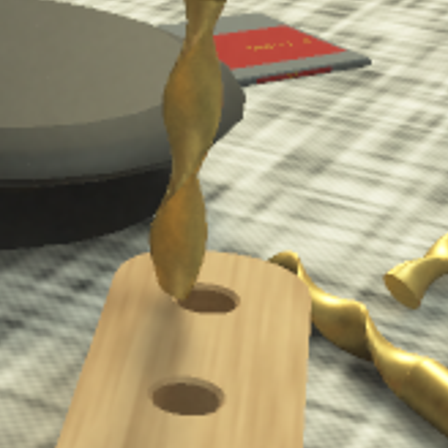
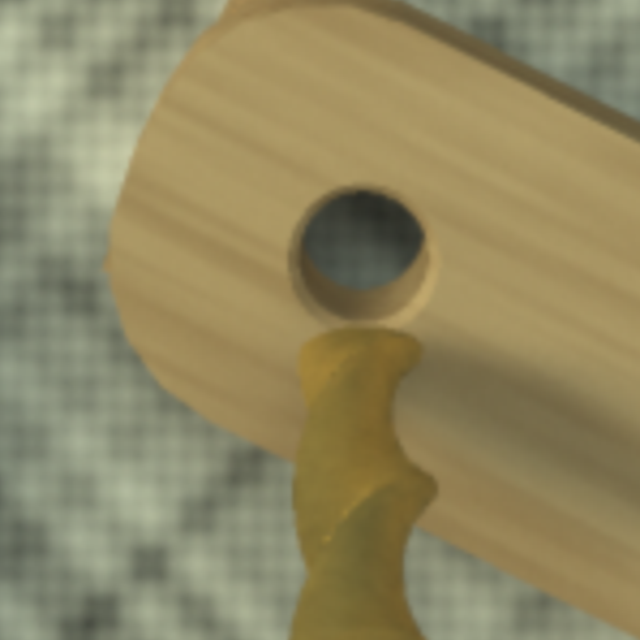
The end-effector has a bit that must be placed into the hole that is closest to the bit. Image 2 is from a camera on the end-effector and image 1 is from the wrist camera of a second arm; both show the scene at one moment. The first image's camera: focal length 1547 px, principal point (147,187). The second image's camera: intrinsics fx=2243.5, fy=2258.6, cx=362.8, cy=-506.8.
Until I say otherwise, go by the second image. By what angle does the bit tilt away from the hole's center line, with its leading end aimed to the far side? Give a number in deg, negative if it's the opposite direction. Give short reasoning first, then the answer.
If it were straight, the bit would be seen about 21° from end-on
It's seen about 20° from end-on
Its tail end leans 21 - 20 = 1° to the near side, so its leading end points to the far side
Answer: 1
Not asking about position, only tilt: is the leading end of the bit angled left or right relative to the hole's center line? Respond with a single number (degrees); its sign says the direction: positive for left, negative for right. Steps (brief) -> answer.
Leading end at (361,354)
30 mm back along its center line: (367,541)
If it were straight, that would be at (362,543)
The difference has a component of 5.3 px right
At about 16.75 px/mm, that's 5.3 / 16.75 = 0.3 mm
Its tail end leans asin(0.3 / 30) = 1° that way, so its leading end points left
Answer: 1
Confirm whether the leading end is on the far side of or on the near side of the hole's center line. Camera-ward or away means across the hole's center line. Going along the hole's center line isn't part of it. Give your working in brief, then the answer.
The second image: leading end at (361,354), hole at (363,260)
The first image: leading end at (172,286), hole at (206,298)
Let g be the gap along the axis, d the offset away from the second image's camera, and s the offset to the right in the second image
s ≈ -0.2 mm
In the second image it looks 6.5 mm out along the axis: 0.32 g + 0.95 d = 6.5
In the first image it looks 1.3 mm out along the axis: 0.9 g - 0.19 d - 0.4 s = 1.3
Solving: g = 2.6 mm, d = 6.0 mm
Answer: Far side
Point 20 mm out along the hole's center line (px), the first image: (218,184)
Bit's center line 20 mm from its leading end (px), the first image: (184,171)
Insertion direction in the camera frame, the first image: [-0.08, 0.92, 0.38]
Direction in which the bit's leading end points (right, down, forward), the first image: [-0.09, 0.92, 0.39]
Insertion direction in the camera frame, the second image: [0.00, 0.01, 1.00]
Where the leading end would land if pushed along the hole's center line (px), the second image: (361,341)
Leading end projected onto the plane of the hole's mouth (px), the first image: (171,300)
